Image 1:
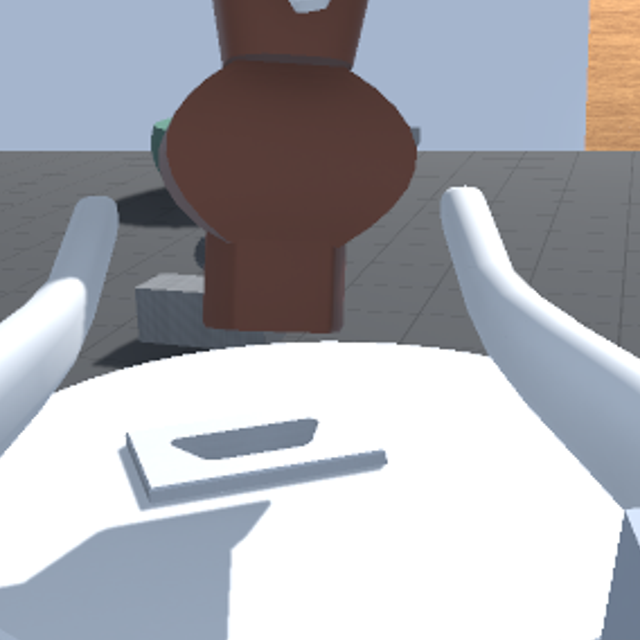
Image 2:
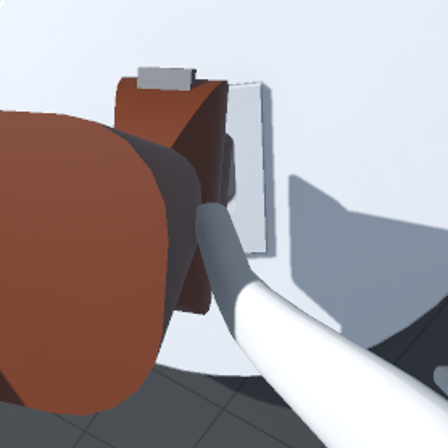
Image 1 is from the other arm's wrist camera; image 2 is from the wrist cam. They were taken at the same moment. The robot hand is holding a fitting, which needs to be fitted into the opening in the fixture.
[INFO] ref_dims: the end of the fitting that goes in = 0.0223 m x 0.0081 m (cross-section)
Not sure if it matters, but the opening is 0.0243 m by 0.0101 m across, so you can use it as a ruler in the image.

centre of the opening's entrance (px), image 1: (251, 440)
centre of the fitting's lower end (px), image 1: (276, 330)
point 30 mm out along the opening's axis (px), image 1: (240, 253)
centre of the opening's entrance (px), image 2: (210, 175)
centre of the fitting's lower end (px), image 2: (209, 175)
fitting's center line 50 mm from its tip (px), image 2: (114, 221)
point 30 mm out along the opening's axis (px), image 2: (209, 221)
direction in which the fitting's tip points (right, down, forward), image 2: [0.44, -0.24, 0.87]
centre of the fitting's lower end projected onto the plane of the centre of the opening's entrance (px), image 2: (210, 152)
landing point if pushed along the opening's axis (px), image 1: (281, 435)
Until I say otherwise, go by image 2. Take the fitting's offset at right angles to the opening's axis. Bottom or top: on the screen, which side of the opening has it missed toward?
top
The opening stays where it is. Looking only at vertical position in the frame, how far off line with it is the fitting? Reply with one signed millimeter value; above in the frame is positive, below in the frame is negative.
+4.9 mm
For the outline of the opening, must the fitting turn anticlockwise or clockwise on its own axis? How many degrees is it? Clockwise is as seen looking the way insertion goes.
anticlockwise, 6.5°
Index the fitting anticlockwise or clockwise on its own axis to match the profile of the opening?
anticlockwise
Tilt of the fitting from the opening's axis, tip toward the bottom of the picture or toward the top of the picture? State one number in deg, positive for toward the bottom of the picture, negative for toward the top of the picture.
7.0
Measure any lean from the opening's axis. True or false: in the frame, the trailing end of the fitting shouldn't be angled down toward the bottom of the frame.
False
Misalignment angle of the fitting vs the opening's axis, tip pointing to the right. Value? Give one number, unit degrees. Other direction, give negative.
14.8
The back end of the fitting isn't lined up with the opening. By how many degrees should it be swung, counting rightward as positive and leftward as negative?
+14.8°
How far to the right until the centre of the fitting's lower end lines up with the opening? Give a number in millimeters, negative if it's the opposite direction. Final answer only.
0.5
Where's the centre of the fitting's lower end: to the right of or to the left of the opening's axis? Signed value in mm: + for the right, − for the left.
-0.5
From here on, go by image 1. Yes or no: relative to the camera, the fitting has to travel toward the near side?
Yes
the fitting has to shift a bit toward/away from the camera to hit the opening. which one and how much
toward, 1.2 mm
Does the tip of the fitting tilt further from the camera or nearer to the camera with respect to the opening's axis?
nearer
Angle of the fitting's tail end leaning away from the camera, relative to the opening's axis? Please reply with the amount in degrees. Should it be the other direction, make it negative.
15.7
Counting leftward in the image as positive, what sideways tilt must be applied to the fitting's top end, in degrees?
5.1°
